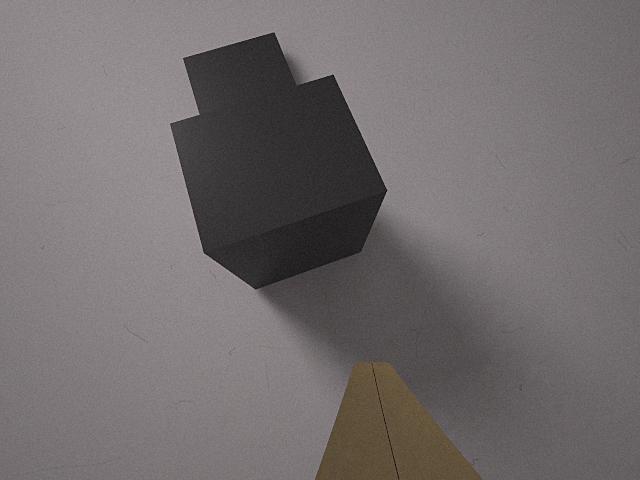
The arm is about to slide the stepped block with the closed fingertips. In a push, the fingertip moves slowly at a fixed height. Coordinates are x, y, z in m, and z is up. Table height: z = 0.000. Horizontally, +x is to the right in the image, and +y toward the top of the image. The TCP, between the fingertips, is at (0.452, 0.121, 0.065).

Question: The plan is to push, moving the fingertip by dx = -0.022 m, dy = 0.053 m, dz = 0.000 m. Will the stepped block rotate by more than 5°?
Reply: No.

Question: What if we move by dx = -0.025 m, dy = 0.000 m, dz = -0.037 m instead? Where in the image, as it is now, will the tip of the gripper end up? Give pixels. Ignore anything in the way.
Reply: (292, 359)

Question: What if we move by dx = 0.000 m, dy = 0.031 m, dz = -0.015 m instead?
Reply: (360, 271)
